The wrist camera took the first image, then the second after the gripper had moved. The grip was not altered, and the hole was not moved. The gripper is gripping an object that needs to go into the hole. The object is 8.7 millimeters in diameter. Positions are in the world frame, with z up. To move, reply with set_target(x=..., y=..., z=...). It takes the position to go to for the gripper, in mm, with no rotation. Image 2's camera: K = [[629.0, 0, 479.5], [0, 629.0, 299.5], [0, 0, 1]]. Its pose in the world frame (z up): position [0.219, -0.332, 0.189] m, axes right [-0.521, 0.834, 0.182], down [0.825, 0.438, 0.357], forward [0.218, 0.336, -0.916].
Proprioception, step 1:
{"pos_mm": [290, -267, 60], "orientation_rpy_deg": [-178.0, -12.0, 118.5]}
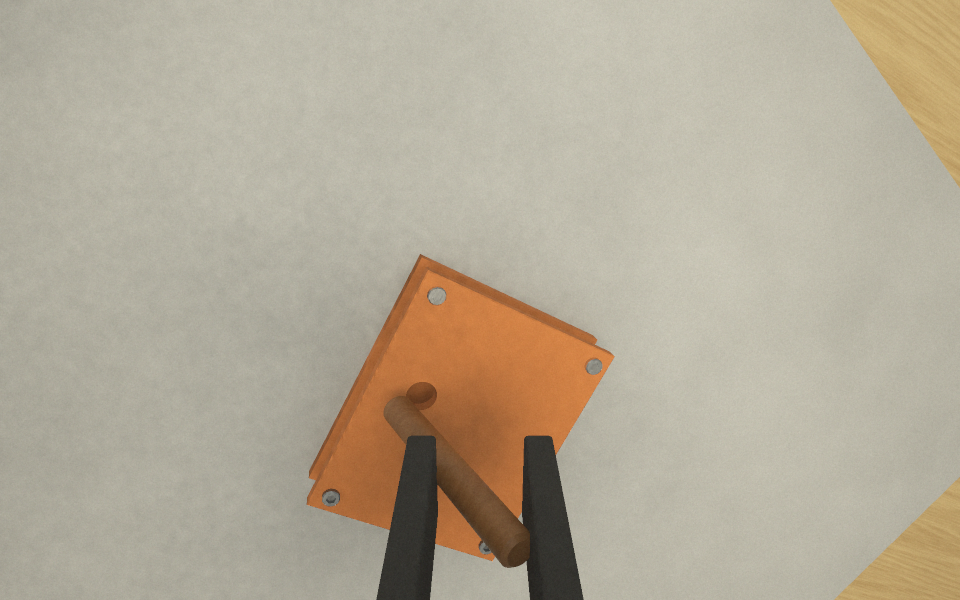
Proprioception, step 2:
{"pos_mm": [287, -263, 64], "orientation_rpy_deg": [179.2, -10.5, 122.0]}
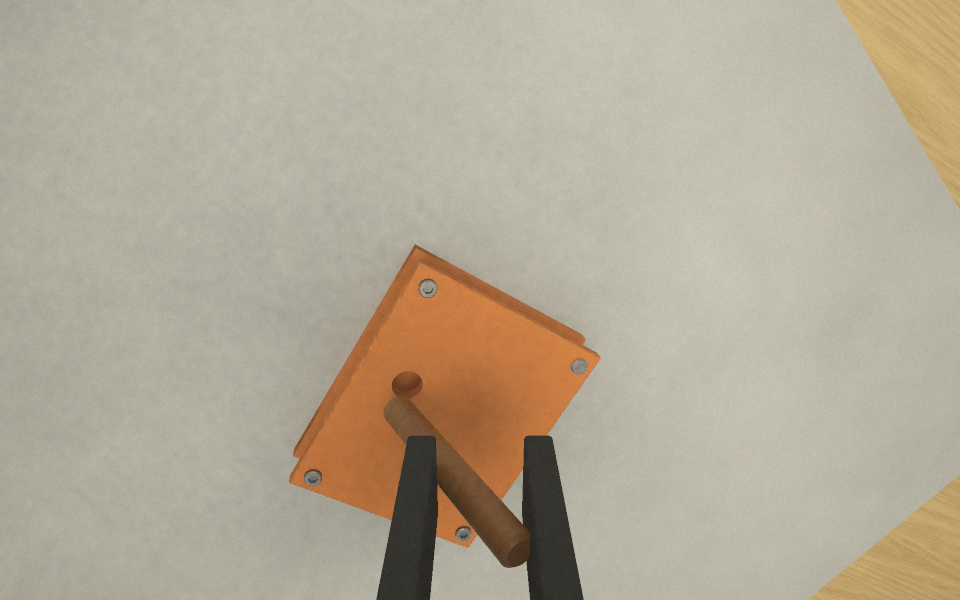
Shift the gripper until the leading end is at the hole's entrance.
set_target(x=285, y=-259, z=51)

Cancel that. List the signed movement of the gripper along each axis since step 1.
[-3, 4, 4]
